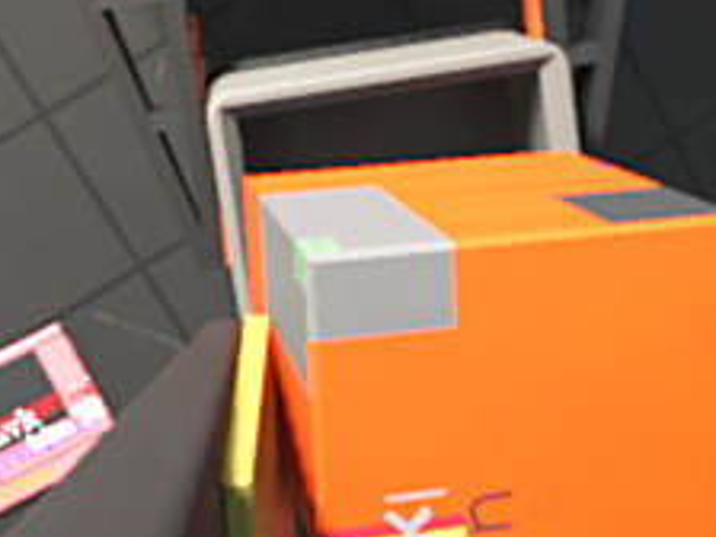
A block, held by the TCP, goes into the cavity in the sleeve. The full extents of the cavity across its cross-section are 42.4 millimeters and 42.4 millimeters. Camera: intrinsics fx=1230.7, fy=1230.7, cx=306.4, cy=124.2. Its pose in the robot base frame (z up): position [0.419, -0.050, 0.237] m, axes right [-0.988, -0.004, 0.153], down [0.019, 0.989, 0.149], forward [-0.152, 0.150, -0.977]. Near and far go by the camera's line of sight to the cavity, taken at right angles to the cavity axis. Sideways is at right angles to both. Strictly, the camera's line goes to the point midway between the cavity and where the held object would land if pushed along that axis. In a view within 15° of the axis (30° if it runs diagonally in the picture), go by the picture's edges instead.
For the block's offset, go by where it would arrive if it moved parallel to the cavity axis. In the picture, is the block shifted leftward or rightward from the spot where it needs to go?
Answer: It's shifted leftward.
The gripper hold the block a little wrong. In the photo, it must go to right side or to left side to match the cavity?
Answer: Right side
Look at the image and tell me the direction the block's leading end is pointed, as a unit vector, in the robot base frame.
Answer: [0.02, 0.03, -1.00]
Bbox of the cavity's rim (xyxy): [235, 70, 579, 416]
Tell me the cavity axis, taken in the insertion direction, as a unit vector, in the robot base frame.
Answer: [-0.09, 0.01, -1.00]
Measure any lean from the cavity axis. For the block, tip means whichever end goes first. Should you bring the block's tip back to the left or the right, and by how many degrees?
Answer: The right, 6°
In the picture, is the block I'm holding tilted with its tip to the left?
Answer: Yes
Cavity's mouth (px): [411, 246]
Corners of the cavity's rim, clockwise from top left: [235, 120], [543, 70], [579, 366], [283, 416]
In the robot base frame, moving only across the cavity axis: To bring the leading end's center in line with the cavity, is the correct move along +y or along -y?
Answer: -y
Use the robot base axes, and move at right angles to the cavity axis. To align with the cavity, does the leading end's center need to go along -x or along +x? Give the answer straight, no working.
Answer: -x
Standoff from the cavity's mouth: 23.4 mm
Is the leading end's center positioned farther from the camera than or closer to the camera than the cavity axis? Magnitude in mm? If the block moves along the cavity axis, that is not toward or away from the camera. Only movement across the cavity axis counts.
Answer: 1.8 mm farther
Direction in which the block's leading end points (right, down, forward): [-0.17, -0.12, 0.98]
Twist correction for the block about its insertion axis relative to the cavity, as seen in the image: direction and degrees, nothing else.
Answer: counterclockwise 6°
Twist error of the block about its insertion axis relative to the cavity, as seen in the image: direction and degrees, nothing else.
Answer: clockwise 6°
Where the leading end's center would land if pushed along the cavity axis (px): [389, 273]
